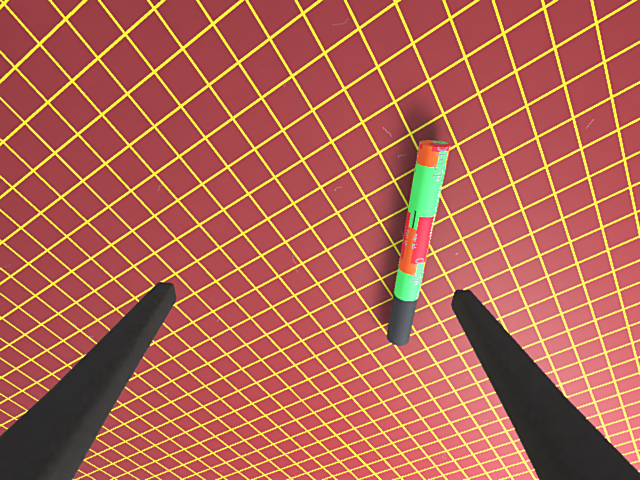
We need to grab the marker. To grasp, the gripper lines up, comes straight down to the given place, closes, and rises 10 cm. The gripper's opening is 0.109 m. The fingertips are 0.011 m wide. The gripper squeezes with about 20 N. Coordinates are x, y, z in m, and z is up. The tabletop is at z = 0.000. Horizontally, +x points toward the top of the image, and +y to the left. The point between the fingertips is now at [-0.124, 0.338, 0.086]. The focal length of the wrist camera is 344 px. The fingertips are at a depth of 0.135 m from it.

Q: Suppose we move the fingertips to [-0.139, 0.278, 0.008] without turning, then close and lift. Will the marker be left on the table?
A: No.
